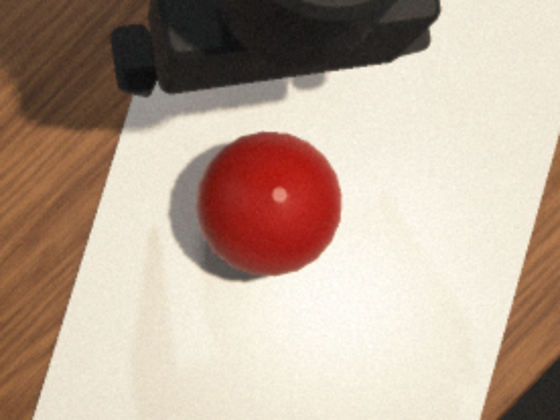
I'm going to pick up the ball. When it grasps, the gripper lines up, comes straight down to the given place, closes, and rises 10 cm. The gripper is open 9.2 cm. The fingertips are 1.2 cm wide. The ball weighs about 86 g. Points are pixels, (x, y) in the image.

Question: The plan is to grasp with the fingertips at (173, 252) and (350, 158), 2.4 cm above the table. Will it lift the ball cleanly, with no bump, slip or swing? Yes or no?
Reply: Yes
